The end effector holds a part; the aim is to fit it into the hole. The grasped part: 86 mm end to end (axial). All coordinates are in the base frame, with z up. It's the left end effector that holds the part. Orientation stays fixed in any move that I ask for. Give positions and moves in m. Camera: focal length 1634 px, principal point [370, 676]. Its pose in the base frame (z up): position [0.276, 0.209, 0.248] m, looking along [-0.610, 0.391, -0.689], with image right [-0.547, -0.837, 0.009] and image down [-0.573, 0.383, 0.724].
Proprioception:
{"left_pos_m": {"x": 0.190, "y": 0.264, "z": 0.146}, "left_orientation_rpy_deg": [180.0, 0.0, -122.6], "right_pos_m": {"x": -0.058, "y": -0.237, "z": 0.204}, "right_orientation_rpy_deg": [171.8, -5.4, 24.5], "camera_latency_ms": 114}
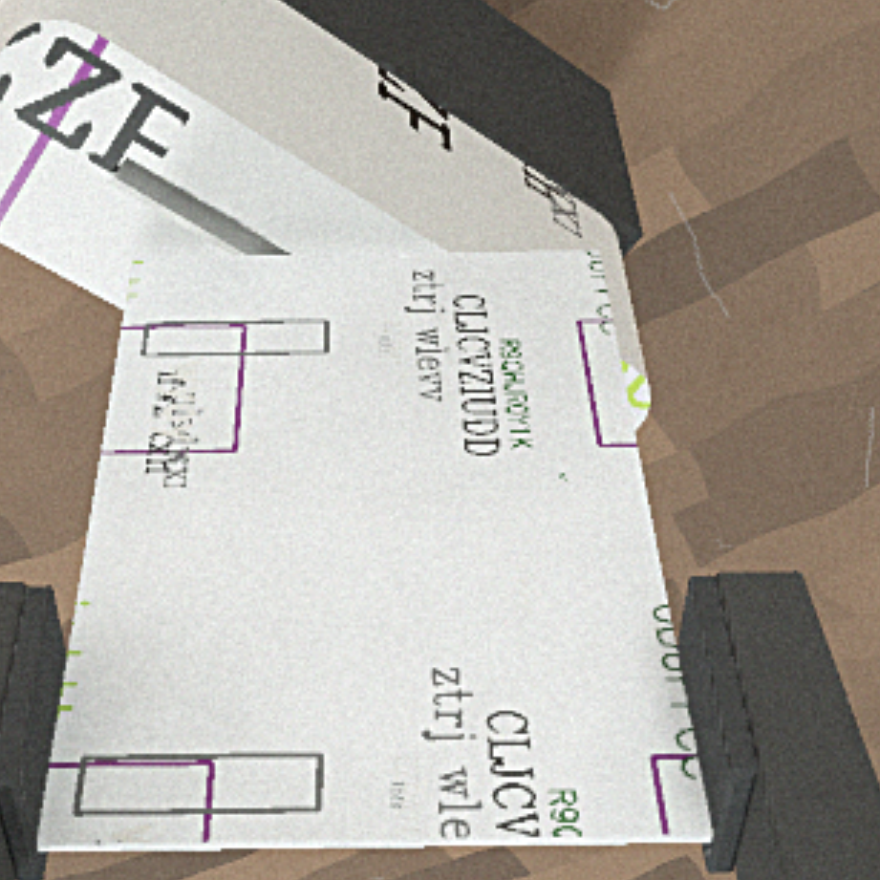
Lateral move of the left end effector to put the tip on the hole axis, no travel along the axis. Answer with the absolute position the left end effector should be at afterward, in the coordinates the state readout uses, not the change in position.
{"x": 0.188, "y": 0.271, "z": 0.146}

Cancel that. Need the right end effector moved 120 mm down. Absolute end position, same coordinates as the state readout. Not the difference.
{"x": -0.058, "y": -0.237, "z": 0.084}

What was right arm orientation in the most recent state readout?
[171.8, -5.4, 24.5]
